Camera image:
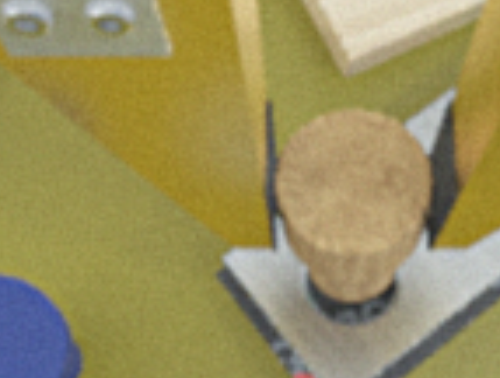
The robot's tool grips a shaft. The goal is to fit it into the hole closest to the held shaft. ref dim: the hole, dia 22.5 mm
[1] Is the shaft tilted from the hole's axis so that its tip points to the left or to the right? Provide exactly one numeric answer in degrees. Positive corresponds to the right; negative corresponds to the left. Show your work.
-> Tip at (351, 260)
30 mm back along its center line: (352, 209)
If it were straight, that would be at (356, 215)
The difference has a component of 4.1 px to the left
At about 4.95 px/mm, that's 4.1 / 4.95 = 0.8 mm
Its rear end leans asin(0.8 / 30) = 2° that way, so its tip points to the right
So: 2

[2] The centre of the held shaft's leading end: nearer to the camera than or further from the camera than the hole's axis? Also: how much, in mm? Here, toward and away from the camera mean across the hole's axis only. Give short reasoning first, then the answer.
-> Tip at (351, 260), hole at (351, 276)
Gap along the axis ≈ 6.8 mm
Pushed straight in, it lands at (351, 269)
Its miss has a component of 6.8 px further from the camera
Scale that way ≈ 3.9 px/mm
Offset = 6.8 / 3.9 = 1.7 mm
So: Further, 1.7 mm

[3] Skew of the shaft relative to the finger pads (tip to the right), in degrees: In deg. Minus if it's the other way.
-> 2

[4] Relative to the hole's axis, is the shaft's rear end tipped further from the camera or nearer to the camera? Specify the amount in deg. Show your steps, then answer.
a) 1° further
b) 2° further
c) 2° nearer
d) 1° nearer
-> If it were straight, the shaft would be seen about 18° from end-on
It's seen about 20° from end-on
Its rear end leans 20 - 18 = 2° further from the camera, so its tip points nearer to the camera
So: b
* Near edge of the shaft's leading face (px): (348, 295)
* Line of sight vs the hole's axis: 17°
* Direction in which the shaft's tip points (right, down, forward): [0.04, 0.37, 0.93]
